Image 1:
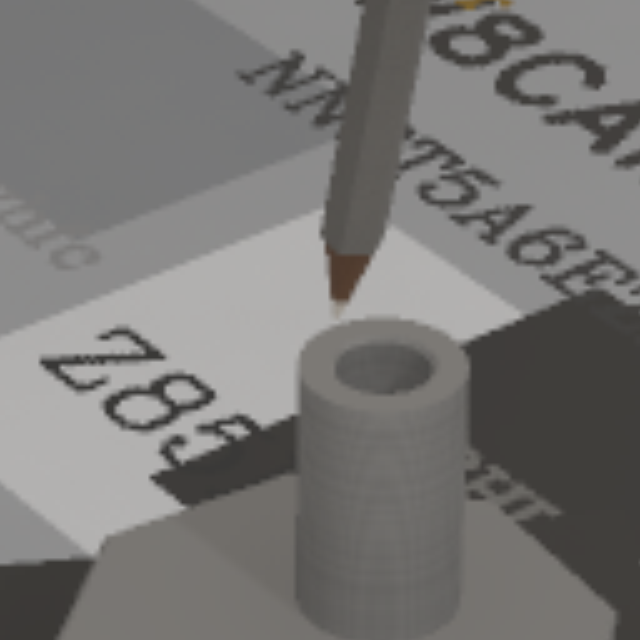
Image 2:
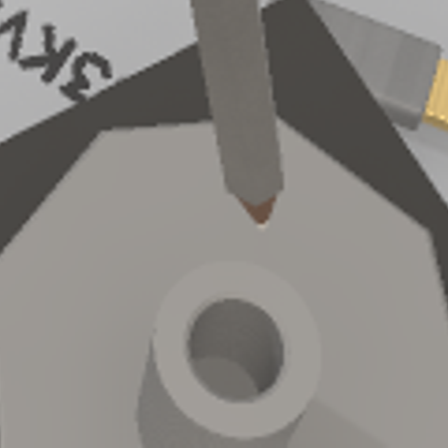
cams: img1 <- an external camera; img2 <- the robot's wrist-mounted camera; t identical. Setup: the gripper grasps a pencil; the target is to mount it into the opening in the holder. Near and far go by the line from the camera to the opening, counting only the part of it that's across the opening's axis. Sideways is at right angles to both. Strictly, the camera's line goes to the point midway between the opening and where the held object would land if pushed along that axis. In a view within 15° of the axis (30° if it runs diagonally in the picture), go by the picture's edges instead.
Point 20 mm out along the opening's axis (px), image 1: (386, 220)
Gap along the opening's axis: 12.3 mm
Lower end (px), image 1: (336, 316)
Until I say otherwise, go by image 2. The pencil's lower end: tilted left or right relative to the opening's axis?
Right
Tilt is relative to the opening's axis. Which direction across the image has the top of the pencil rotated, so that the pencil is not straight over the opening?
Left
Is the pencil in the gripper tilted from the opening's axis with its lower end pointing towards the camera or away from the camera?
Towards
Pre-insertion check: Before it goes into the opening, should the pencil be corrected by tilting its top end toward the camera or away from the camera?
Its top end should be tilted 2.7° toward the camera.
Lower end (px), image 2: (262, 226)
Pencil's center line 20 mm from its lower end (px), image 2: (248, 143)
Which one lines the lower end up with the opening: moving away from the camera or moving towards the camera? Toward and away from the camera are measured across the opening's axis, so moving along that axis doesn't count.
Towards
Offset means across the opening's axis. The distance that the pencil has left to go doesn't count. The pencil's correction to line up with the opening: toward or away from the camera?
Toward
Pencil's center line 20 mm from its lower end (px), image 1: (361, 188)
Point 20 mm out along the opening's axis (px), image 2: (255, 294)
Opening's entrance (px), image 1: (383, 364)
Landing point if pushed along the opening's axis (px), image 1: (335, 405)
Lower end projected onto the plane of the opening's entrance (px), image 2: (251, 260)
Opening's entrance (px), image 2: (237, 346)
